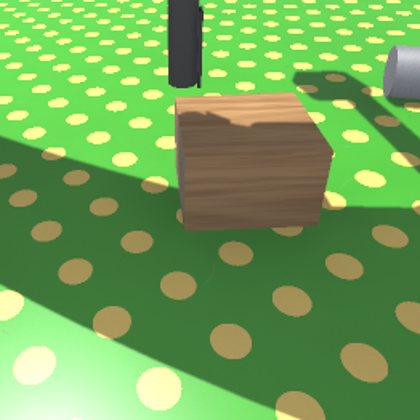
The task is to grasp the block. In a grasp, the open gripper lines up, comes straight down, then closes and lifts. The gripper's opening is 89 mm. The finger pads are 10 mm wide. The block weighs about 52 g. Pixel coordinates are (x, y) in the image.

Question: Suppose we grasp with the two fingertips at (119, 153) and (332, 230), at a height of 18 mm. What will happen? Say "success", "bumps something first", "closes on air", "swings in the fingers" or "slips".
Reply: slips
